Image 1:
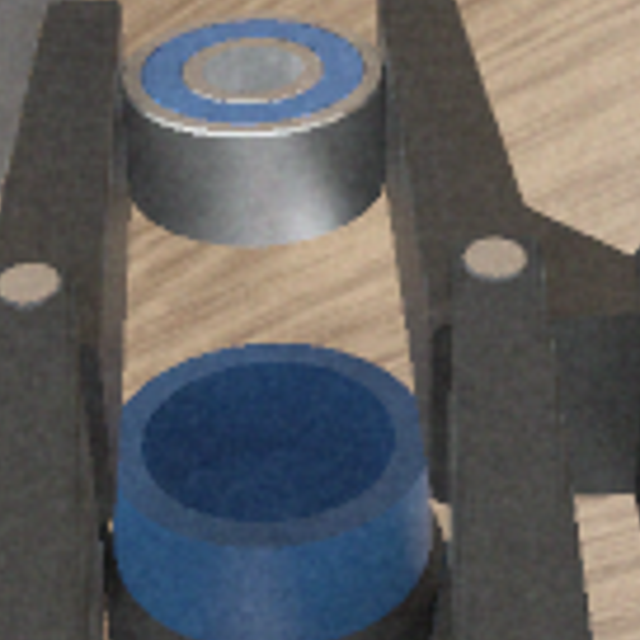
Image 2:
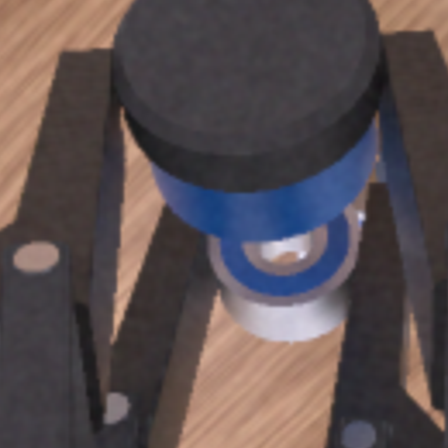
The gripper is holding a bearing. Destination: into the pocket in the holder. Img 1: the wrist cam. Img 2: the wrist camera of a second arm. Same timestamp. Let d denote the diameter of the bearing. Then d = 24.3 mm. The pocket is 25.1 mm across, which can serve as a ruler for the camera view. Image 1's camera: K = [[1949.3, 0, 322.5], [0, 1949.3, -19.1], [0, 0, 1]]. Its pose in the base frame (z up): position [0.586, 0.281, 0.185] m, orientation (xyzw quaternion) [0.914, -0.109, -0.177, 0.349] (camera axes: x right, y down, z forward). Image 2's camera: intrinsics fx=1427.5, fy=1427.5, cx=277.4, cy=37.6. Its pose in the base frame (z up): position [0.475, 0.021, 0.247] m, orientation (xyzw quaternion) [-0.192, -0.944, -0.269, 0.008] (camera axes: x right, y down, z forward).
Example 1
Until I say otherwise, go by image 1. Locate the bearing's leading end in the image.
[257, 176]
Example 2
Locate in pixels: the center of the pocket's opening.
[268, 437]
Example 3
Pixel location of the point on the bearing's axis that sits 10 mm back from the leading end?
[253, 82]
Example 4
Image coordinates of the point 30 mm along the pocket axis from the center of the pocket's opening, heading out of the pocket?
[255, 175]
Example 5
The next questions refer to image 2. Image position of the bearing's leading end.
[284, 238]
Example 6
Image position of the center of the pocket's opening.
[263, 145]
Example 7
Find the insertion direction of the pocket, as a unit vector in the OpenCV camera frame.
[-0.10, -0.64, -0.76]
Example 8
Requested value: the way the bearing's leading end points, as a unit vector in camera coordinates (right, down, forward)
[-0.10, -0.64, -0.76]
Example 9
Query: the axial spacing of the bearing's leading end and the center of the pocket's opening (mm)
28.4 mm
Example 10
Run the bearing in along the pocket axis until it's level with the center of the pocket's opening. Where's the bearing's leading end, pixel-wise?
[265, 130]
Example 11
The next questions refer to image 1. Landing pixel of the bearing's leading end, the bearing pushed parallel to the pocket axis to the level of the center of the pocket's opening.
[269, 421]
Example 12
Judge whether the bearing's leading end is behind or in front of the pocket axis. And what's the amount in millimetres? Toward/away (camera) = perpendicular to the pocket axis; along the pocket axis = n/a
behind, 2.5 mm
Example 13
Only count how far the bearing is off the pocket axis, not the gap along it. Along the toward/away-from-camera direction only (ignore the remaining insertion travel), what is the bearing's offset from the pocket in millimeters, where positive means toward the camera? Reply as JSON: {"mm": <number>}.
{"mm": -2.5}
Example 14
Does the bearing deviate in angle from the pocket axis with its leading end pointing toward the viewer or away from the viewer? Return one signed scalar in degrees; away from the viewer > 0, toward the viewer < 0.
0.0
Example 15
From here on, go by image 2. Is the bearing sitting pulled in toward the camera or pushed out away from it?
Pushed out away from the camera, 2.5 mm.
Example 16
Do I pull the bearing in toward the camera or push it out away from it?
Pull it in toward the camera, 2.5 mm.
